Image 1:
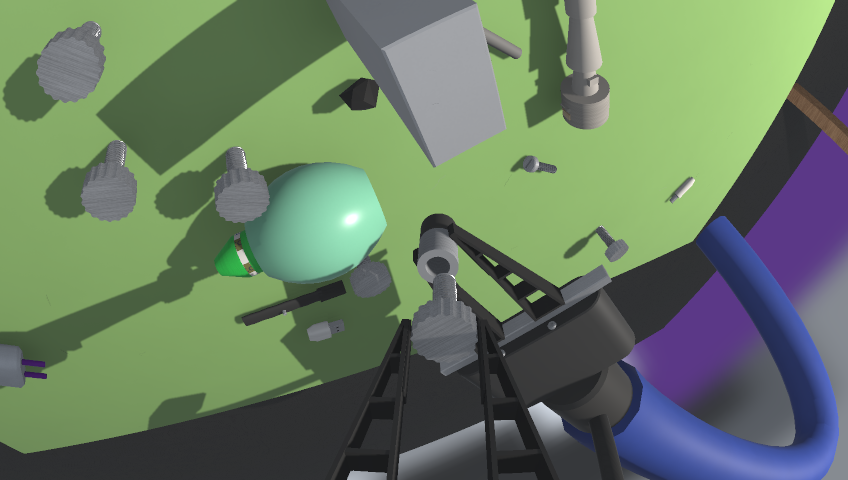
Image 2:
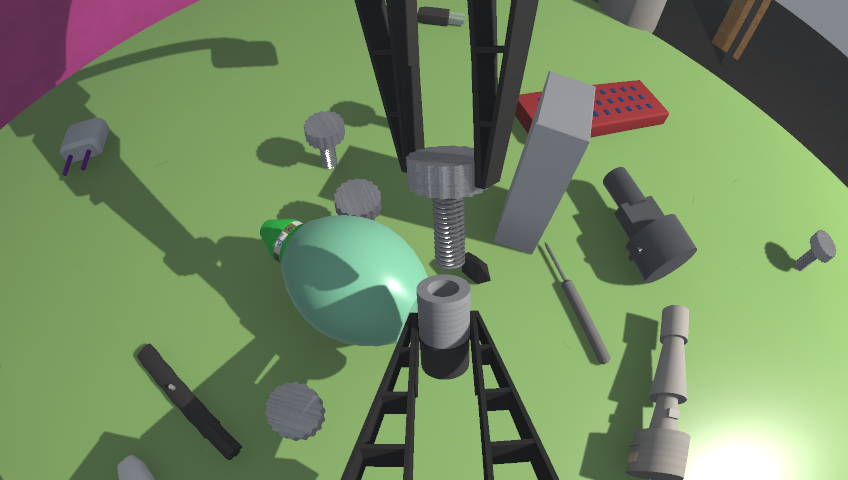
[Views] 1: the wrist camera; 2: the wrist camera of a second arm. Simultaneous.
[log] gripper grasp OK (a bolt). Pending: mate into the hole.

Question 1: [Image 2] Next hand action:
Move the bolt 2.4 mm left and 1.9 mm farther from the camera. Then slide it straight in.
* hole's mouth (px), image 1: (437, 267)
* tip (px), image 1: (444, 281)
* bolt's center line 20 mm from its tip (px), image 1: (444, 312)
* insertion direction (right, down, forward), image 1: [0.04, -0.51, 0.86]
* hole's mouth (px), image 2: (443, 288)
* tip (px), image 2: (450, 262)
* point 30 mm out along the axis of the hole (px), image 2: (441, 205)
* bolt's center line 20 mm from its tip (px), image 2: (448, 204)
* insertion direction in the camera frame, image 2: [0.04, 0.90, 0.44]
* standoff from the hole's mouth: 11.0 mm
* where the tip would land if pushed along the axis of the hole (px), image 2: (450, 290)
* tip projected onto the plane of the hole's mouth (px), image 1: (444, 267)
